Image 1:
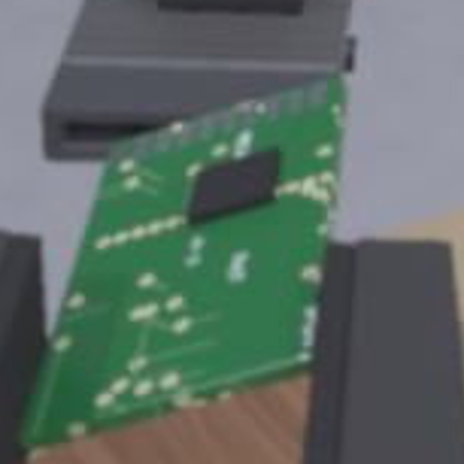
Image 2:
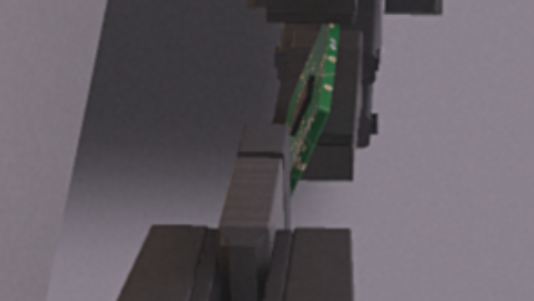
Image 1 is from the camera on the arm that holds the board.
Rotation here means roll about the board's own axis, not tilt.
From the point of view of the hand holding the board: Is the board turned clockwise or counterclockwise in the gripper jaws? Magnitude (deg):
Counterclockwise, 21°

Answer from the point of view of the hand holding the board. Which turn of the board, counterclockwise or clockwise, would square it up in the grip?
Clockwise

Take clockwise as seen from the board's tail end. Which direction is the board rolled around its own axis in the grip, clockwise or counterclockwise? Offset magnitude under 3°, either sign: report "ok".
Counterclockwise
